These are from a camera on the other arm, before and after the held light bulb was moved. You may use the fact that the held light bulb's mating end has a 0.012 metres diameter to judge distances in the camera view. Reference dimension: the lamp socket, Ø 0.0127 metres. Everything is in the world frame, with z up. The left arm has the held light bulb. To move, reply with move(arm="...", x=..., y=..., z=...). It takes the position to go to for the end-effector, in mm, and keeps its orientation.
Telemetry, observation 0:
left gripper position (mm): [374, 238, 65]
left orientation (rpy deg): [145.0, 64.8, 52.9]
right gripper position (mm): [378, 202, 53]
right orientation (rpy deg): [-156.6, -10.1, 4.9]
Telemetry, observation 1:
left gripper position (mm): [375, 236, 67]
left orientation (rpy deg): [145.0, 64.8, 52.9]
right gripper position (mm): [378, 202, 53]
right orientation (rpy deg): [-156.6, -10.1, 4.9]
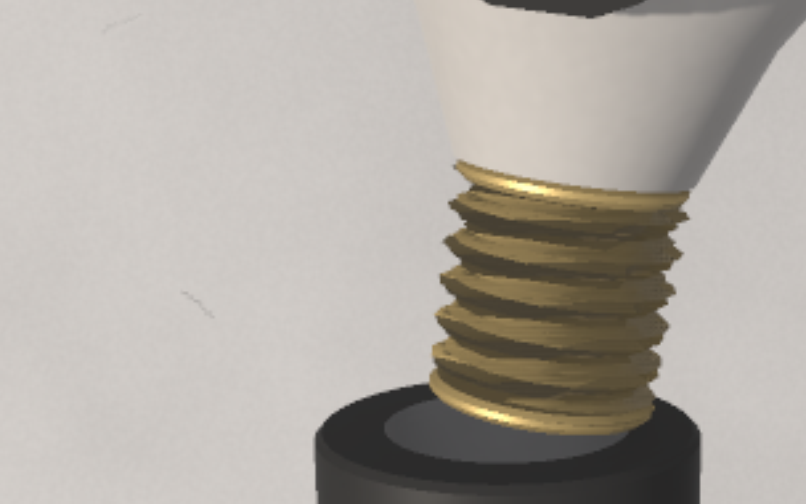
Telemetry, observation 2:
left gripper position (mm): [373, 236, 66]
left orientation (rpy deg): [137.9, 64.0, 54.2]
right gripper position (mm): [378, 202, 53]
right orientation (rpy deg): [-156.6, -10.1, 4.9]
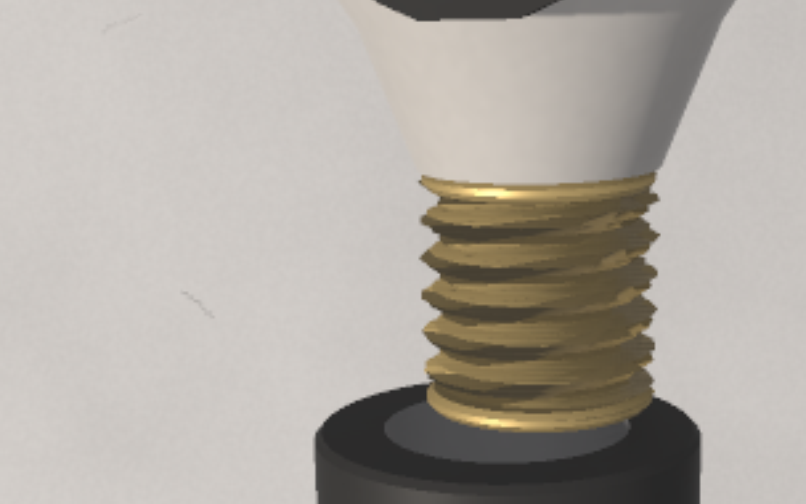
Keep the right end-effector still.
move(arm="right", x=378, y=202, z=53)

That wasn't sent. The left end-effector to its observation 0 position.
move(arm="left", x=374, y=238, z=65)
